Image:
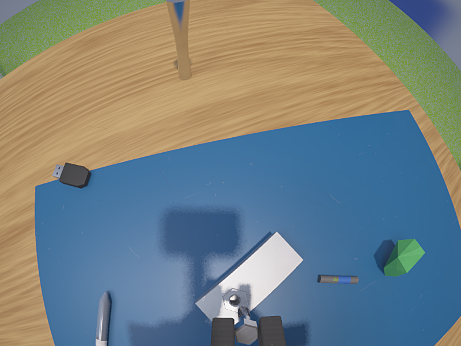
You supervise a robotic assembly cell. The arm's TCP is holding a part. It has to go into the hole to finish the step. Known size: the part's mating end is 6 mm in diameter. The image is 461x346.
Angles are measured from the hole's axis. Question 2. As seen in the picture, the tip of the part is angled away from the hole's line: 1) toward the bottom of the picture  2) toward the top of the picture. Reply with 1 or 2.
2
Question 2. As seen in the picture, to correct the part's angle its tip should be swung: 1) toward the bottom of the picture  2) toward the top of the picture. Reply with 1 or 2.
1
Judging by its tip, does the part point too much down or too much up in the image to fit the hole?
up
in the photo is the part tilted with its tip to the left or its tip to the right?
right
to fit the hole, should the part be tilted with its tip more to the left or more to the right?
left
